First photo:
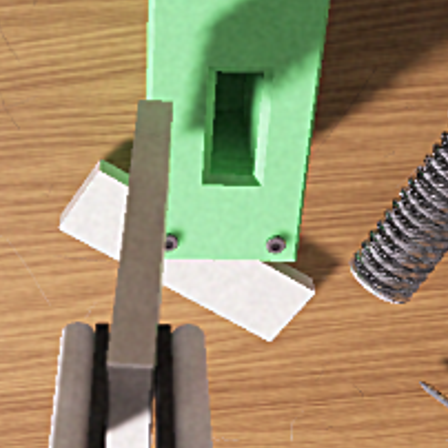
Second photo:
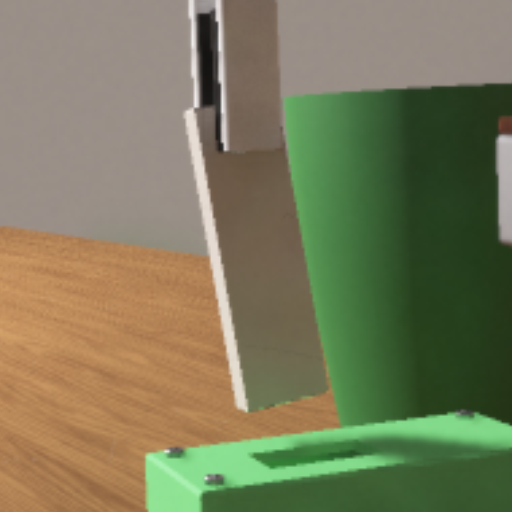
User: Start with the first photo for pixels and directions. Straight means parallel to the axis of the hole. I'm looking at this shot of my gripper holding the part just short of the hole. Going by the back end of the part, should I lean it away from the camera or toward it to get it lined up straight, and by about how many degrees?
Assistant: Toward the camera, 6°
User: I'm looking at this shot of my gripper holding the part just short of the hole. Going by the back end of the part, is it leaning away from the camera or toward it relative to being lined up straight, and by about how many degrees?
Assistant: Away from the camera, 6°
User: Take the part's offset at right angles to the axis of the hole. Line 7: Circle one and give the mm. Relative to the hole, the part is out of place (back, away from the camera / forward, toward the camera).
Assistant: Forward, toward the camera, 2.7 mm
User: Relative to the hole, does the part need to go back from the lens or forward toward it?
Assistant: Back from the lens, 2.7 mm.
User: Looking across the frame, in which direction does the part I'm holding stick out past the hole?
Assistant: To the left.
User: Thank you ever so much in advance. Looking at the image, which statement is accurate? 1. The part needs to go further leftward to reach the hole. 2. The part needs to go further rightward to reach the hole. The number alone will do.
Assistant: 2
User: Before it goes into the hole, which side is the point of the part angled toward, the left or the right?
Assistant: It's angled toward the right.
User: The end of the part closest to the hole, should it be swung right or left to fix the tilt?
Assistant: It should be swung left.
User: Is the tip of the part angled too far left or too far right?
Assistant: Too far right
